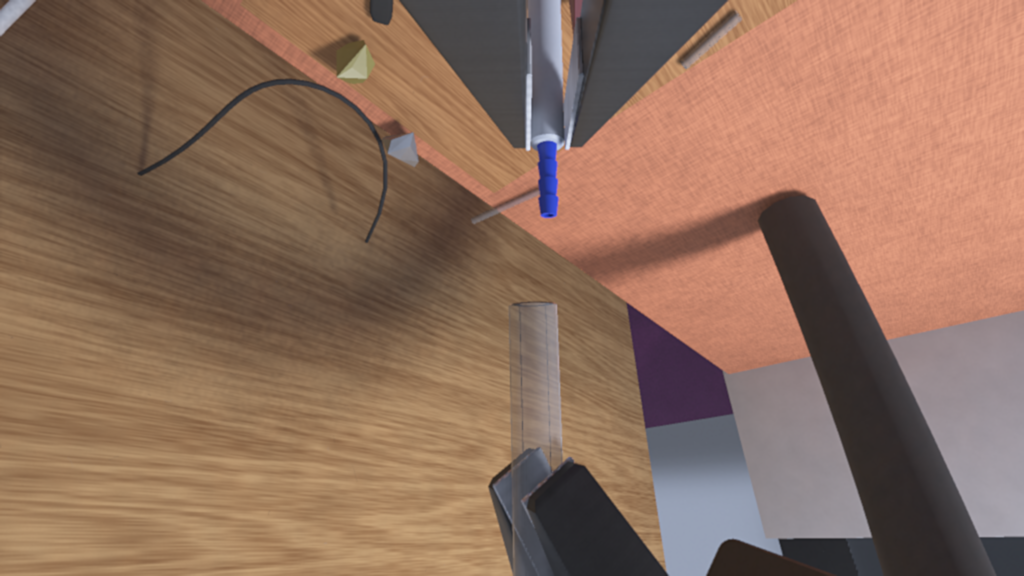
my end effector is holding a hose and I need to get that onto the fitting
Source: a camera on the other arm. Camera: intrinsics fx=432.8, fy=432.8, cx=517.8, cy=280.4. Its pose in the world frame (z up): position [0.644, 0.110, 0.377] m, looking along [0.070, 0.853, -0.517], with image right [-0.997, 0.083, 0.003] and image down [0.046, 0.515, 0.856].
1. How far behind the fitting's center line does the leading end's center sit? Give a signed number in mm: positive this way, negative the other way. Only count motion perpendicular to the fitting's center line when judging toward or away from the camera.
-10.7

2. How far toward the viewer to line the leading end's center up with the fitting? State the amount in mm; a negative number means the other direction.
-10.7

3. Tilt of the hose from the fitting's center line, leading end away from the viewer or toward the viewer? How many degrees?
Toward, 1 degree

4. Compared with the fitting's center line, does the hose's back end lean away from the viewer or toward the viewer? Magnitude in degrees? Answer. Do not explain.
Away, 1 degree

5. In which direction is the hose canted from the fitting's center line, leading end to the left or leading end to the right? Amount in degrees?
Left, 1 degree

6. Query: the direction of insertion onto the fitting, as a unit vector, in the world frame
[-0.02, -0.35, -0.94]

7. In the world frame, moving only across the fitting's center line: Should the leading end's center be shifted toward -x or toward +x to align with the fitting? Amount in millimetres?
-x, 3.3 mm

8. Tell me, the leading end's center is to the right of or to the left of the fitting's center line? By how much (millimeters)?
Left, 3.6 mm

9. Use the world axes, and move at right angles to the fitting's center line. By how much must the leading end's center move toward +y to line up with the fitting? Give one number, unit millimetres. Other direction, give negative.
+10.1

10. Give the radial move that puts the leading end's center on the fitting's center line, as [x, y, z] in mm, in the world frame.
[-3.3, 10.1, -3.7]
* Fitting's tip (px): (548, 215)
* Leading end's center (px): (532, 304)
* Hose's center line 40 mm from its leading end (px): (539, 537)
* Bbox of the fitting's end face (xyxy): [540, 212, 556, 218]
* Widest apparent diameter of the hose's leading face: 48 px
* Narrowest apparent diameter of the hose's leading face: 5 px
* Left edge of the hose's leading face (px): (508, 304)
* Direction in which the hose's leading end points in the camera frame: [-0.02, -0.99, 0.16]

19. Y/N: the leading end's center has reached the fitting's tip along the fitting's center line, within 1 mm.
No
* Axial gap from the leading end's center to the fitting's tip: 20.8 mm
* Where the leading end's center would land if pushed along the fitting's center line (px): (531, 197)
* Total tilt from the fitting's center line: 1 degree
